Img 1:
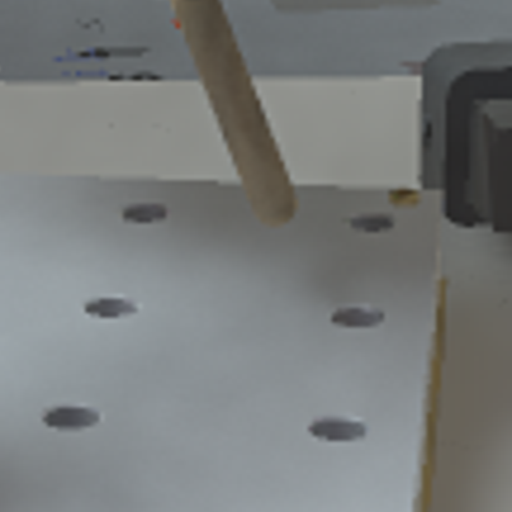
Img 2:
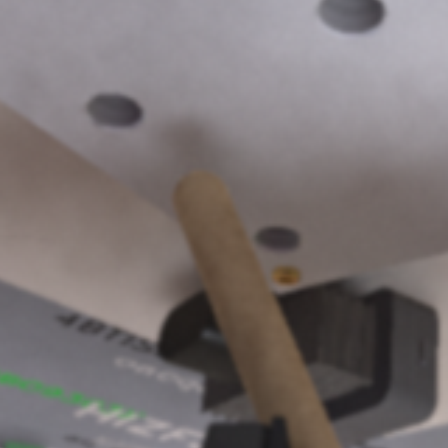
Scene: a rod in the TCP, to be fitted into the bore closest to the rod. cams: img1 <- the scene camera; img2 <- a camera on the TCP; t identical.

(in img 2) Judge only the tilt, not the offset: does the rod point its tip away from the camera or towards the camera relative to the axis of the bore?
Away

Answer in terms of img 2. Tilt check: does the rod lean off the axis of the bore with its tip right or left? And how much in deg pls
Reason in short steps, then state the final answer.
Tip at x=192, y=178
30 mm back along its center line: x=284, y=400
If it were straight, that would be at x=159, y=428
The difference has a component of 115.8 px right
At about 9.94 px/mm, that's 115.8 / 9.94 = 11.6 mm
Its back end leans asin(11.6 / 30) = 23° that way, so its tip points left
Answer: 23° left

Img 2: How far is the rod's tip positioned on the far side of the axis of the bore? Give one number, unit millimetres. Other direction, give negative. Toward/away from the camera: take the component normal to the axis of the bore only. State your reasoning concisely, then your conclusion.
Img 2: tip at x=192, y=178, bore at x=113, y=112
Img 1: tip at x=282, y=224, bore at x=356, y=316
Let g be the gap along the axis, d the offset away from img 2's camera, and s the offset to the right in img 2
s ≈ 10.6 mm
In img 2 it looks 5.7 mm out along the axis: 0.8 g + 0.6 d - 0.04 s = 5.7
In img 1 it looks -10.2 mm across the axis (right is positive): 0.77 d - 0.64 s = -10.2
Solving: g = 11.0 mm, d = -4.4 mm
Answer: -4.4
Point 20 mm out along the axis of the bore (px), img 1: x=359, y=176
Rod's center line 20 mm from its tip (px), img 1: x=228, y=85
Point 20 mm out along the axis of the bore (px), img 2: x=84, y=252
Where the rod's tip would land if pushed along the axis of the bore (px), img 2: x=204, y=104
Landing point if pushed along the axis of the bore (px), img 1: x=282, y=299

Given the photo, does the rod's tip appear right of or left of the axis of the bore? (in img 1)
Left

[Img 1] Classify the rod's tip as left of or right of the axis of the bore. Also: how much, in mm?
10.1 mm left
